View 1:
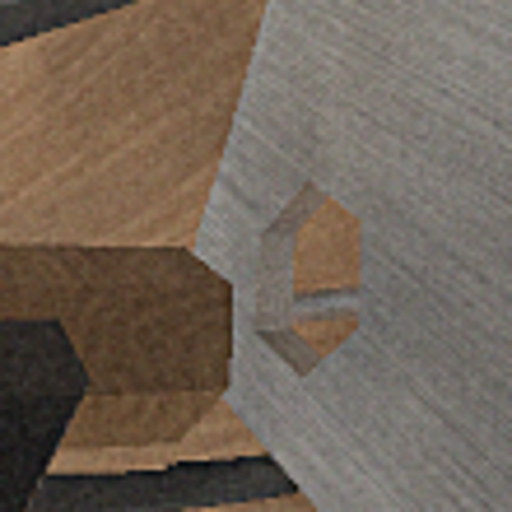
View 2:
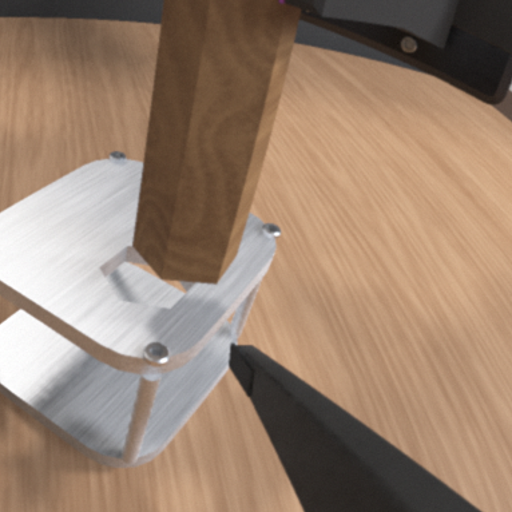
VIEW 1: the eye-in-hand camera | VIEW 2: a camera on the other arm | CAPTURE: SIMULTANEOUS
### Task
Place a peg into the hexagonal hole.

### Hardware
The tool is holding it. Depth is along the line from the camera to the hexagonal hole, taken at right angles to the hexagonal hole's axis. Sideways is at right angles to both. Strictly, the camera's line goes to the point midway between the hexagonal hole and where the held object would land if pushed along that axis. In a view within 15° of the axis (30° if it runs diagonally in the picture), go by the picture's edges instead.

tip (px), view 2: [184, 252]

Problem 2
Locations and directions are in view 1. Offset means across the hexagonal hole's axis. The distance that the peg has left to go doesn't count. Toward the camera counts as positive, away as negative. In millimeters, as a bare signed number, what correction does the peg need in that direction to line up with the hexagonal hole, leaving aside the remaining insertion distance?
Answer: 5.8

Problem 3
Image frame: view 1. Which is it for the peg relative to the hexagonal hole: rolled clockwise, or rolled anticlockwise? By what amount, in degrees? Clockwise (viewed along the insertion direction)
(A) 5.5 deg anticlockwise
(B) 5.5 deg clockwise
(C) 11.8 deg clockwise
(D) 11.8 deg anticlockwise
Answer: A

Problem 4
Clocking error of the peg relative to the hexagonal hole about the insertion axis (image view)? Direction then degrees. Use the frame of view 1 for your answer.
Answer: CCW 5.5 deg
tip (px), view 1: [185, 344]
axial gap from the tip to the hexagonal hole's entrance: 13.8 mm
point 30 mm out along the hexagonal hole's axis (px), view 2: [165, 178]
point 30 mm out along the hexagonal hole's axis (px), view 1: [95, 288]

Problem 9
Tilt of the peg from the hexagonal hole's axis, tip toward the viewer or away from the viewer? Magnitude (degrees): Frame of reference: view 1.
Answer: 0.3 deg toward
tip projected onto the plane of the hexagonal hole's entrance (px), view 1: [277, 337]
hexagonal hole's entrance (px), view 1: [306, 279]
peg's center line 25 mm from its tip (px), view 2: [204, 162]
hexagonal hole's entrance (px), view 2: [147, 275]

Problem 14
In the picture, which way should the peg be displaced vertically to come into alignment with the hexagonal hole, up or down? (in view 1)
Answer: Up
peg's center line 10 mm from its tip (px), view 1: [114, 346]
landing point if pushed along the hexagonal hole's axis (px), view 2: [174, 294]
